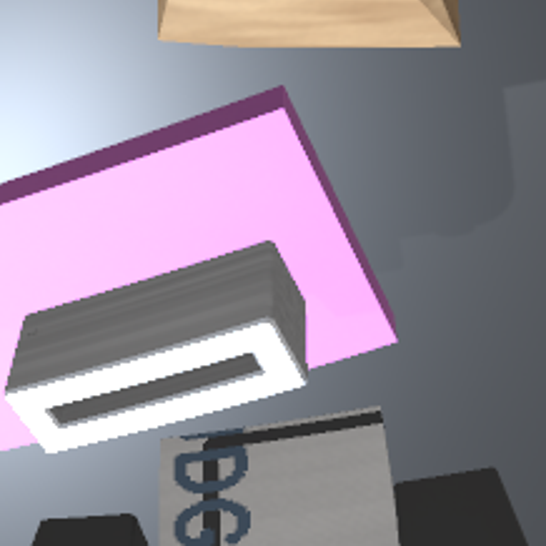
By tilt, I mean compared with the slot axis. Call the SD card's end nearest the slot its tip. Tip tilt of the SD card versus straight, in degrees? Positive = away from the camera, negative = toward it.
-6.7°

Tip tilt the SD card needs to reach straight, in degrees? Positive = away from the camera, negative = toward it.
+6.7°

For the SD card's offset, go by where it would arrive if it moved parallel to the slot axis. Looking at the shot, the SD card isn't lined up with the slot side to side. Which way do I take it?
Left

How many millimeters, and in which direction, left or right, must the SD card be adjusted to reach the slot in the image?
13.1 mm, left

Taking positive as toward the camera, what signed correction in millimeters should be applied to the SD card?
+1.2 mm

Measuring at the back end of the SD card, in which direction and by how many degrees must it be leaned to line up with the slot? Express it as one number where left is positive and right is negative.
+3.8°

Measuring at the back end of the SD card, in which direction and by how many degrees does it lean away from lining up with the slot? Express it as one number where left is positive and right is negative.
-3.8°

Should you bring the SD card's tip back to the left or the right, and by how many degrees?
The right, 3.8°

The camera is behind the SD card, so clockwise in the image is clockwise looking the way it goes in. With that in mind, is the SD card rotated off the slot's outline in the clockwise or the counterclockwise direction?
It's rotated off in the clockwise direction.

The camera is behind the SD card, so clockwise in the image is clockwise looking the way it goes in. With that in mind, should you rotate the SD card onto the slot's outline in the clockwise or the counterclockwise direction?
Rotate it in the counterclockwise direction.
